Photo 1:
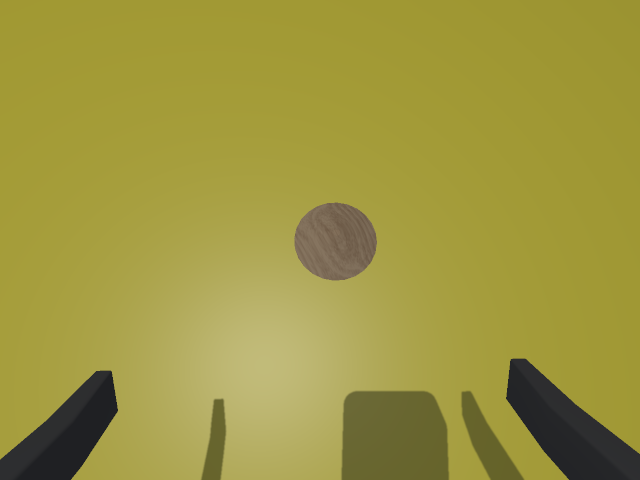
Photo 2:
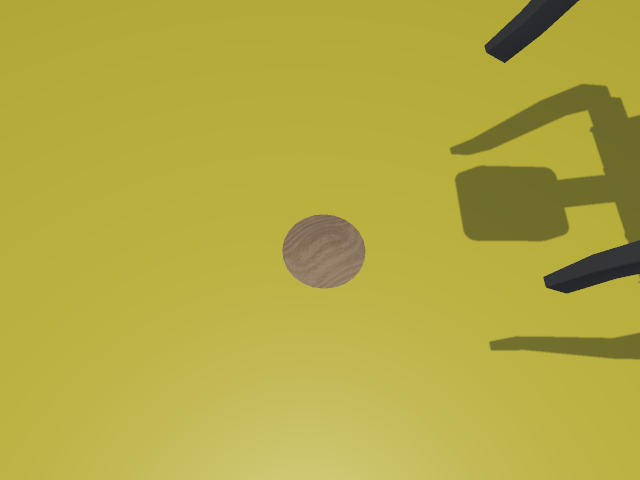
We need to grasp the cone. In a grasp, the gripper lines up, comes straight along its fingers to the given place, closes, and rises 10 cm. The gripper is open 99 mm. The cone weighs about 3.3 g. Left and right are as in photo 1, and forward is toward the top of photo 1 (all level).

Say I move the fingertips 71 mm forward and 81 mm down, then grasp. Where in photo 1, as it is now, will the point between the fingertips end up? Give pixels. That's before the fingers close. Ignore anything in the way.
[314, 234]

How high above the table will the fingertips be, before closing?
10 mm

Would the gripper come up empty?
Yes

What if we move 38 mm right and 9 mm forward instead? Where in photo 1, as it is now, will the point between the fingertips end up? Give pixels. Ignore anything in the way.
[459, 350]

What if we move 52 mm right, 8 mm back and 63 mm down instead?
[449, 411]

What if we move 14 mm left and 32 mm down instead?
[268, 388]

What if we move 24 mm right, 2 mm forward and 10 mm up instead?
[415, 373]

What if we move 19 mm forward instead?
[313, 311]

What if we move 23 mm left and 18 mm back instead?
[218, 466]

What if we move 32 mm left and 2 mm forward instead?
[186, 376]

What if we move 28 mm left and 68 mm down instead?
[242, 389]
